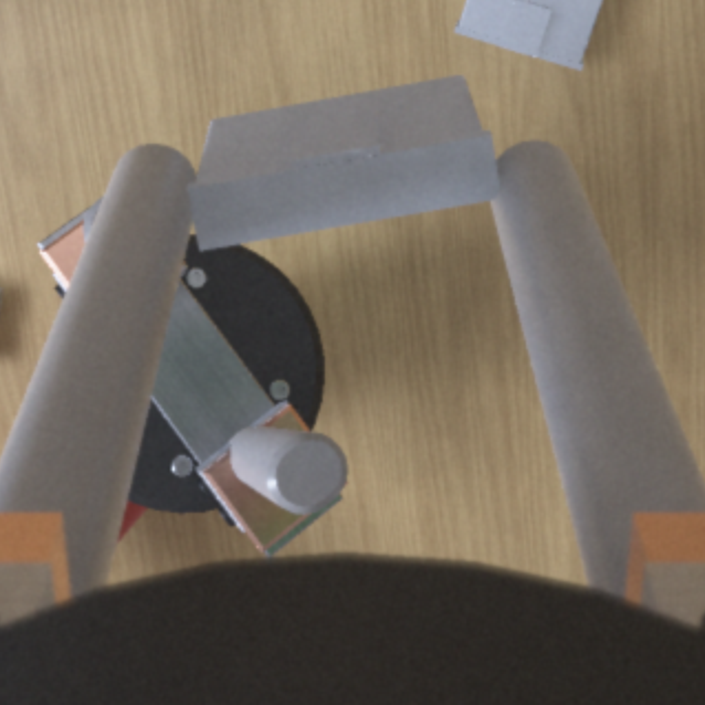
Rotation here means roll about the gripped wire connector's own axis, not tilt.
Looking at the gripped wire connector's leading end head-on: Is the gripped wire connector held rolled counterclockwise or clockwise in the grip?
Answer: clockwise
